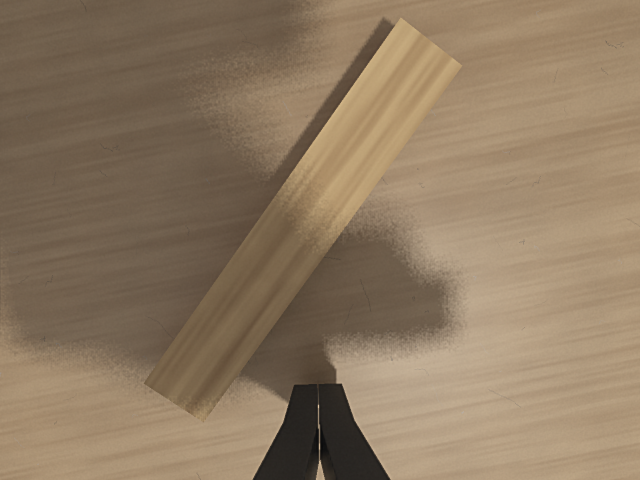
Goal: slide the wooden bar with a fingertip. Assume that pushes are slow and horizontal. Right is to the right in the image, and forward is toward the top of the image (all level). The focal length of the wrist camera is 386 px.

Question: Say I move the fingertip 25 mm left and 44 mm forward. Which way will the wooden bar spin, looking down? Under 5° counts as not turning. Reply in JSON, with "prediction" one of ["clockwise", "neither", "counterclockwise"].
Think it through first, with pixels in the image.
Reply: The push goes from [318, 401] to [244, 278].
In the image, it goes mostly up.
The center of mass is at [297, 228].
The push's line passes left of the center of mass.
Pushing up, left of the center of mass, turns it clockwise.
Answer: {"prediction": "clockwise"}

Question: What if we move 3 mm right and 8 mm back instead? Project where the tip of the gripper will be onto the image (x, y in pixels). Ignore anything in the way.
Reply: [328, 423]

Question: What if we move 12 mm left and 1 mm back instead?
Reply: [283, 403]

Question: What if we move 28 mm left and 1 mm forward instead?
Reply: [237, 400]
